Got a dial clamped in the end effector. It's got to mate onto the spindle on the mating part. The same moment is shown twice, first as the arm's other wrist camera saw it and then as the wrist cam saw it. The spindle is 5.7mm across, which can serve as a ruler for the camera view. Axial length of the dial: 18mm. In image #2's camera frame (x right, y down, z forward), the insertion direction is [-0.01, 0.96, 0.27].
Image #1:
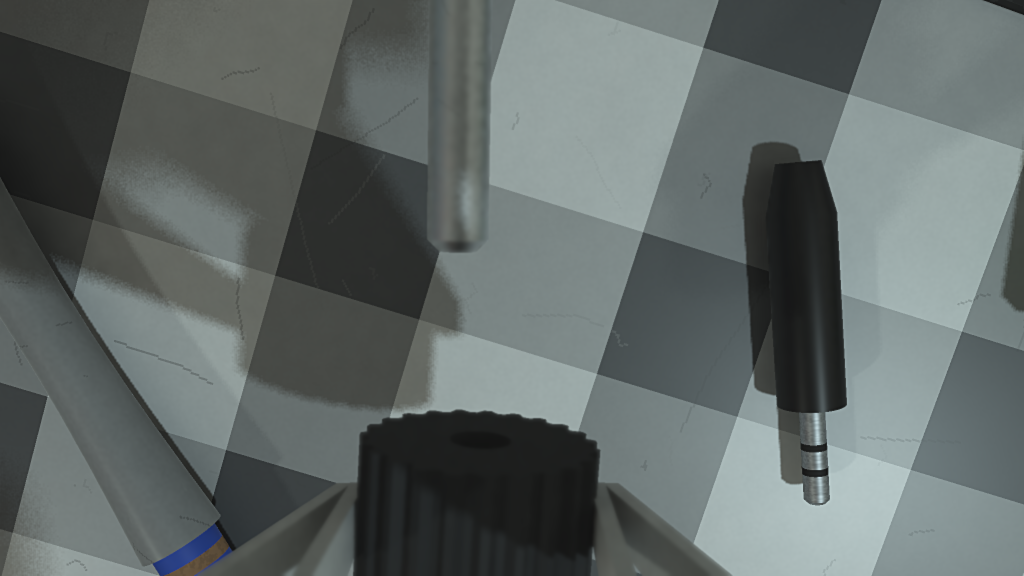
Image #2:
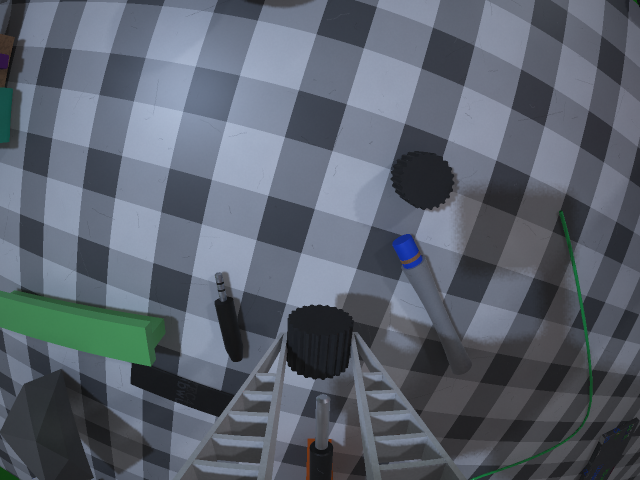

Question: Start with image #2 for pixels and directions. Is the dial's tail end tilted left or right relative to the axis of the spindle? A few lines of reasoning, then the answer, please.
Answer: Leading end at x=317, y=360
10 mm back along its center line: x=319, y=338
If it were straight, that would be at x=318, y=338
The difference has a component of 1.3 px right
At about 2.82 px/mm, that's 1.3 / 2.82 = 0.5 mm
Its tail end leans asin(0.5 / 10) = 3° that way, so its leading end points left
Answer: right

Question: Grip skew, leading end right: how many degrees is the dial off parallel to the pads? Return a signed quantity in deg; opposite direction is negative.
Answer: -4
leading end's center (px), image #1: x=480, y=439
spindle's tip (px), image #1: x=457, y=251
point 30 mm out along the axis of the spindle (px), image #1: x=453, y=558
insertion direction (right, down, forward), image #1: [0.02, -0.99, -0.12]
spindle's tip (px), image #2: x=323, y=396
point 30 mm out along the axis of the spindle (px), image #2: x=325, y=333
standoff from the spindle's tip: 18.0 mm
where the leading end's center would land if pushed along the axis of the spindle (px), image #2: x=317, y=397
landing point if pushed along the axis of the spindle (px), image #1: x=483, y=251

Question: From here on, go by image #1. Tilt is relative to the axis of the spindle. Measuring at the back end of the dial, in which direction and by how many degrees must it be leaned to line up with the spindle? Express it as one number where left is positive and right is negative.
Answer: -3°

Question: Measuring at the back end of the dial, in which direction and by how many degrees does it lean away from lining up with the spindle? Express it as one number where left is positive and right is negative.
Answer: +3°
